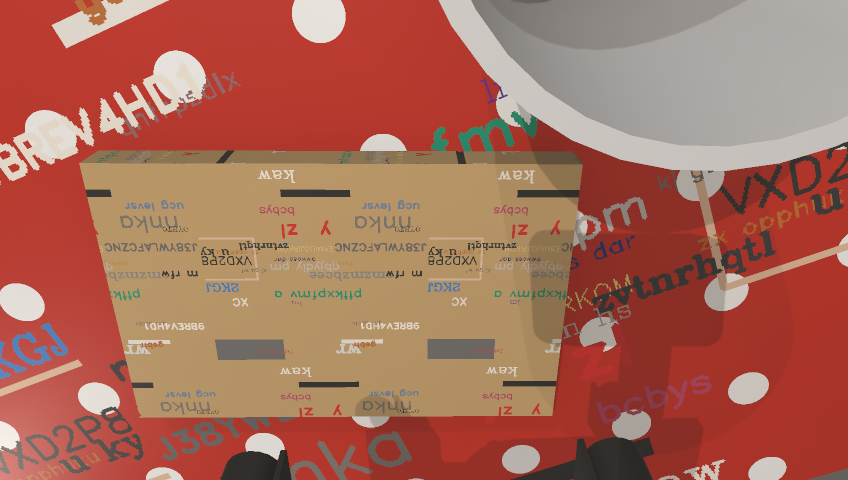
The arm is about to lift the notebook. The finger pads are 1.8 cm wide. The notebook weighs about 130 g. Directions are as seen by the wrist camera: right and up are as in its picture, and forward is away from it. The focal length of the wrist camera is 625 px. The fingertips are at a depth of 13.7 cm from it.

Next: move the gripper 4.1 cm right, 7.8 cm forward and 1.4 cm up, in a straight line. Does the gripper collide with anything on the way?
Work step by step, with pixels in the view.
Path of the gripper's tip: (433, 474) to (549, 348)
Height above the table: 8.3 cm to 0.7 cm
After 8.3 cm, a finger hits the notebook at (411, 366).
Answer: Yes.

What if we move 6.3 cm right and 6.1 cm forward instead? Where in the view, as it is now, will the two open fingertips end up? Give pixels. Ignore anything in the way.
(531, 406) and (727, 399)

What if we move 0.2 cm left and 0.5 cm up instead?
(281, 458) and (563, 447)

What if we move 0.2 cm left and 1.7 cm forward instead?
(300, 453) and (550, 443)

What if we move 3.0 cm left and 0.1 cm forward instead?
(158, 478) and (438, 467)

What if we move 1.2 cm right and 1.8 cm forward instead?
(354, 452) and (604, 442)
